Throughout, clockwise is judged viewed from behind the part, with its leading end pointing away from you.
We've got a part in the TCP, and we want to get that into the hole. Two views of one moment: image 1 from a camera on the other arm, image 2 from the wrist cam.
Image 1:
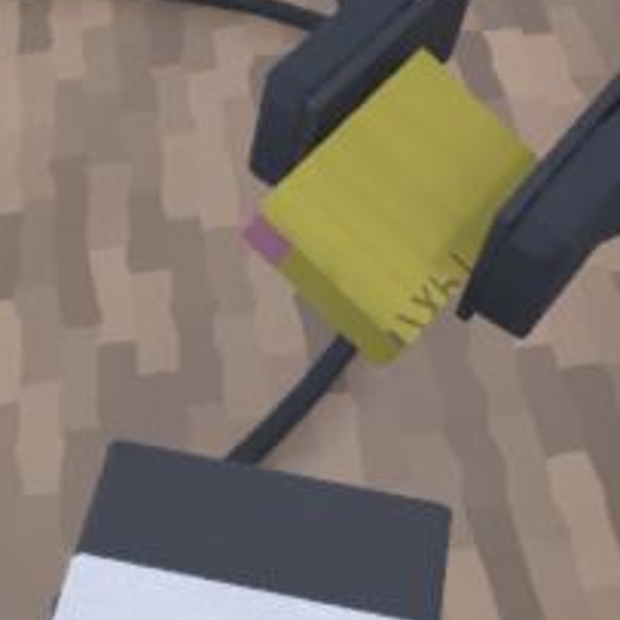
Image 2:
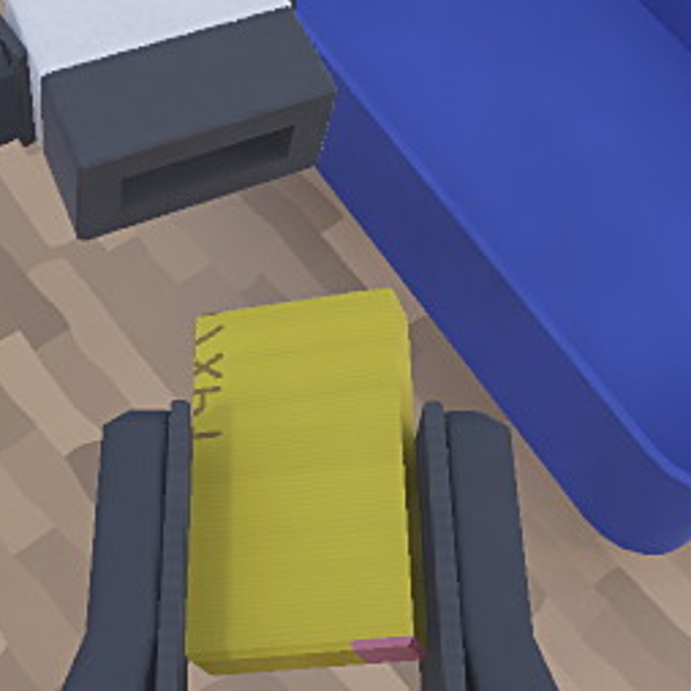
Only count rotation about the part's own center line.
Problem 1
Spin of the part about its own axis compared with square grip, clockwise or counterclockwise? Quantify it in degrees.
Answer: 18 deg counterclockwise
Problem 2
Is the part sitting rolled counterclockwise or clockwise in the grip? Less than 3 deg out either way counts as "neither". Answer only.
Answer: counterclockwise
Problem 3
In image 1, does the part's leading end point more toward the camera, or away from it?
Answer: toward
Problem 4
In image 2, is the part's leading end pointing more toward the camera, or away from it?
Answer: away
